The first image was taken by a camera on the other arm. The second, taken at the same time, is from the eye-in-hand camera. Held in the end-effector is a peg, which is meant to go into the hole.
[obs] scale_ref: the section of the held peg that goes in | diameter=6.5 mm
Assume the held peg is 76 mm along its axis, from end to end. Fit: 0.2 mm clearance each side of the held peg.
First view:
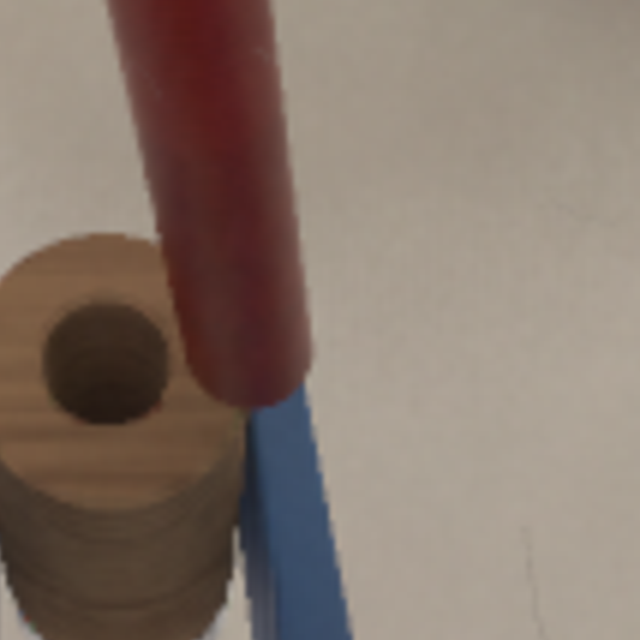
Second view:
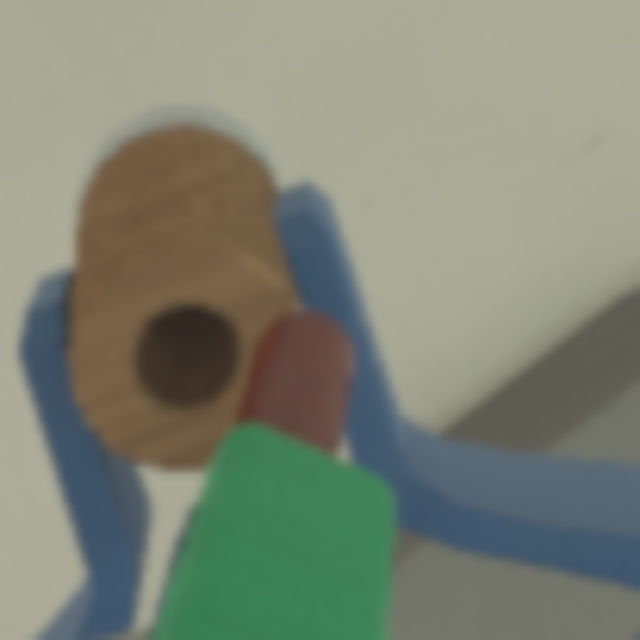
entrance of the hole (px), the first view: [106, 358]
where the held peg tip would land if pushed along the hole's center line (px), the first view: [246, 379]
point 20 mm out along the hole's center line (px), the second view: [194, 489]
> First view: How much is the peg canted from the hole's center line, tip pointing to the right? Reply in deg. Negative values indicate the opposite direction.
7
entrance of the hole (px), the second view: [187, 359]
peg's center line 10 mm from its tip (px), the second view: [291, 417]
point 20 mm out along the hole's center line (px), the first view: [93, 146]
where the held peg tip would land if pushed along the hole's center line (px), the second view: [301, 340]
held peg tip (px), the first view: [249, 351]
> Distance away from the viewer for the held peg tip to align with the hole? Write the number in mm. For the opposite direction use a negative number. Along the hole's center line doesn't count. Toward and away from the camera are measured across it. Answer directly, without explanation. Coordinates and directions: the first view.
0.7
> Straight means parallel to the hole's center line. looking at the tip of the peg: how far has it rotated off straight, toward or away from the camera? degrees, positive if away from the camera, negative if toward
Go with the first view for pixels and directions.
-3°
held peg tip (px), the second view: [304, 358]
